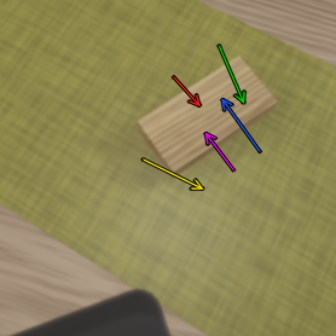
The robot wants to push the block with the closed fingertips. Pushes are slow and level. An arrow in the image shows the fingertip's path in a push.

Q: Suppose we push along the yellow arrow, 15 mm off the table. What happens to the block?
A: It slides, and turns counterclockwise by about 20° (seen from above).
